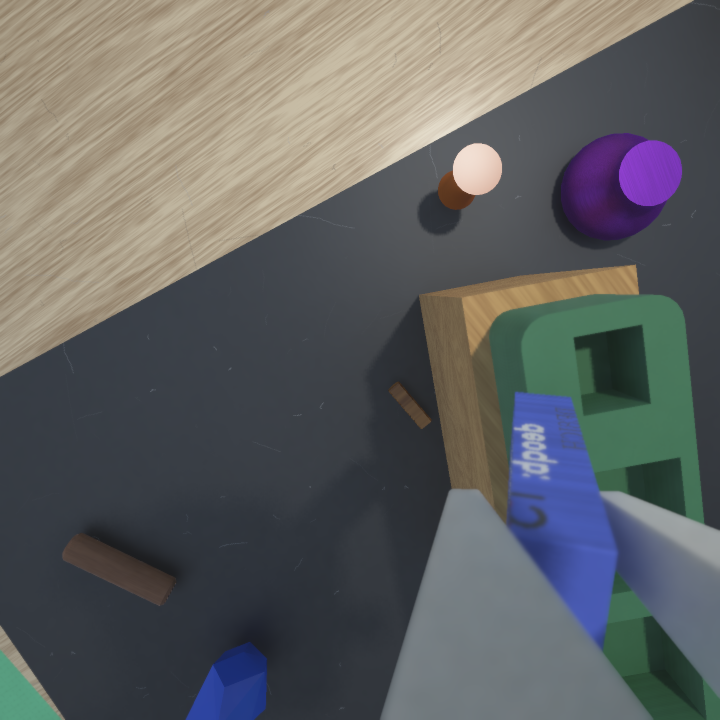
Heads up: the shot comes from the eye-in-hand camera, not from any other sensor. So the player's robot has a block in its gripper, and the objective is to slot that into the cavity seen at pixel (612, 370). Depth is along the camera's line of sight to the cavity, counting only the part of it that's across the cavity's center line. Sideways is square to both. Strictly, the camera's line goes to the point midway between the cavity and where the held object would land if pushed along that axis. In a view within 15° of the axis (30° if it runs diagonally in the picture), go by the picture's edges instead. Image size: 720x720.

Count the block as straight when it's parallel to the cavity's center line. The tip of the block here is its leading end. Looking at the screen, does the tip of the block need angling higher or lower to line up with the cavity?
Lower
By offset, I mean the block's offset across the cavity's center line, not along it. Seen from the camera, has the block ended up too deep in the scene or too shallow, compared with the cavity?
Too shallow
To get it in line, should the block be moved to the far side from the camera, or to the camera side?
To the far side from the camera, 15.5 mm.
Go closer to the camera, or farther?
Farther.
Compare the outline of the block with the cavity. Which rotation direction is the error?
Clockwise
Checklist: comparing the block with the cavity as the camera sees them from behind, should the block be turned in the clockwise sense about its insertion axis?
No
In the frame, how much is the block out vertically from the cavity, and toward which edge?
24.1 mm, toward the bottom edge
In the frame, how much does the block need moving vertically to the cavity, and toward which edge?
24.1 mm, toward the top edge
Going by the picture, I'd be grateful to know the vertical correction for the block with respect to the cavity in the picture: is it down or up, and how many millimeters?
Up, 24.1 mm
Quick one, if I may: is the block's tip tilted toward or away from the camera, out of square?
Away
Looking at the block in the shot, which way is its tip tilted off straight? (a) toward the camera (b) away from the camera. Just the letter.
b
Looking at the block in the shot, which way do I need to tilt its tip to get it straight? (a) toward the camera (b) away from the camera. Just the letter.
a
